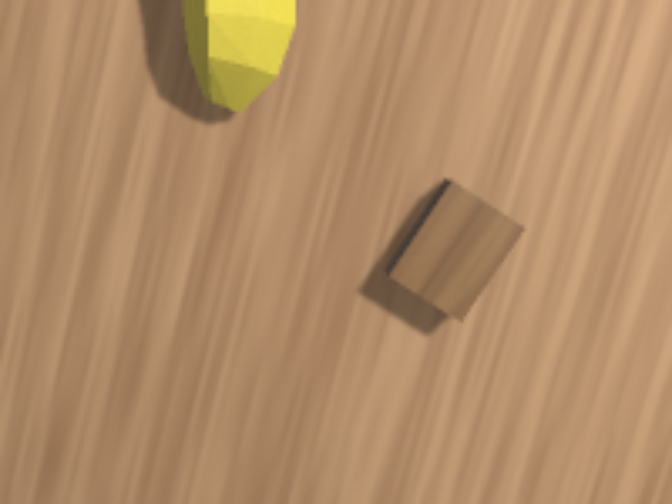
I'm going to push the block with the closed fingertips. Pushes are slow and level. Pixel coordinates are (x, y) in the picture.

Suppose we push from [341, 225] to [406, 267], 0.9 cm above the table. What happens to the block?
It slides, and turns counterclockwise by about 15° (seen from above).
